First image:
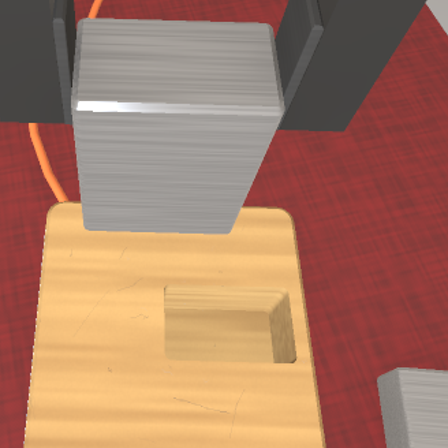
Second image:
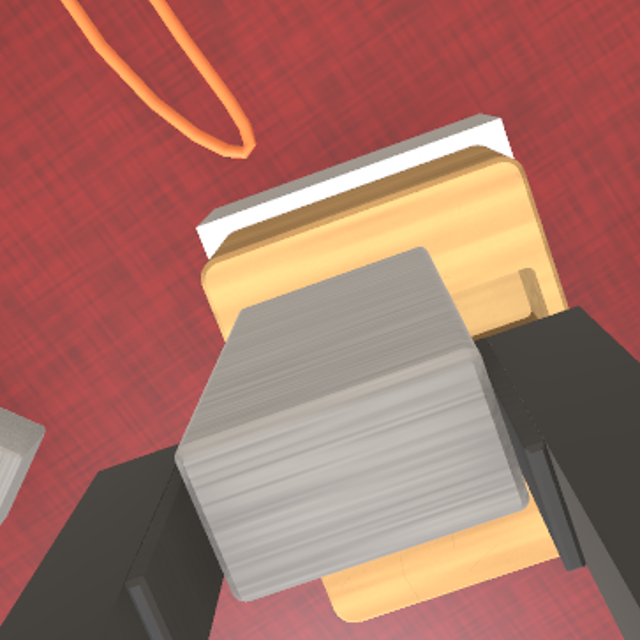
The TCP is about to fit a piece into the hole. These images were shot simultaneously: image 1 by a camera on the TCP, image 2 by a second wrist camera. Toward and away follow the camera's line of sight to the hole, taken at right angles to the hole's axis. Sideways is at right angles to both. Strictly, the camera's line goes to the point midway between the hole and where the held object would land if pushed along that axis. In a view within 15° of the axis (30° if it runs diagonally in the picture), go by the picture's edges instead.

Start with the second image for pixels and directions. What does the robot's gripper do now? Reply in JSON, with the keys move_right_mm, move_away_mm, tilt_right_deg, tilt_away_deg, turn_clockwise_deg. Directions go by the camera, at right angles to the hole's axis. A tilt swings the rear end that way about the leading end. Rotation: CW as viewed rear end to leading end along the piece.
{"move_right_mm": 24.5, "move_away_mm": 21.7, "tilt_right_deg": 0, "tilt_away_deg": 0, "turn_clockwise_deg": 0}

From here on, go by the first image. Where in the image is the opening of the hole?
[228, 322]

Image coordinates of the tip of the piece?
[156, 195]

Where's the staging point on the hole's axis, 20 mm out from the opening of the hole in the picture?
[240, 303]

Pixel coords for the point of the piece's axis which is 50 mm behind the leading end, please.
[173, 84]

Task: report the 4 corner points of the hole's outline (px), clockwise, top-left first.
[163, 284], [288, 287], [297, 363], [164, 359]

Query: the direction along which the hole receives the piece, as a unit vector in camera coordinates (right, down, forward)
[-0.02, 0.54, 0.84]

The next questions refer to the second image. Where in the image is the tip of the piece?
[349, 328]

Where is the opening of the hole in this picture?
[471, 333]

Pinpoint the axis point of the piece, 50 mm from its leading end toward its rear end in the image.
[352, 453]

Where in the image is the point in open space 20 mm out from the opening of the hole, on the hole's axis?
[487, 362]

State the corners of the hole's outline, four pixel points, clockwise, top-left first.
[382, 318], [533, 265], [560, 348], [412, 398]

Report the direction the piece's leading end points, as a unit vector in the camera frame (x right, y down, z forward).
[-0.01, -0.17, 0.99]

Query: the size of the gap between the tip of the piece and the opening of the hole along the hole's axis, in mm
37.3 mm

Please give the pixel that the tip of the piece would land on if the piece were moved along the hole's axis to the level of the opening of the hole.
[348, 278]

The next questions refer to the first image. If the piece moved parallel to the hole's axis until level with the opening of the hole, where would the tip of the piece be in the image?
[149, 246]

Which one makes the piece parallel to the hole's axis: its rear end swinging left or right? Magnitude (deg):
0 degrees
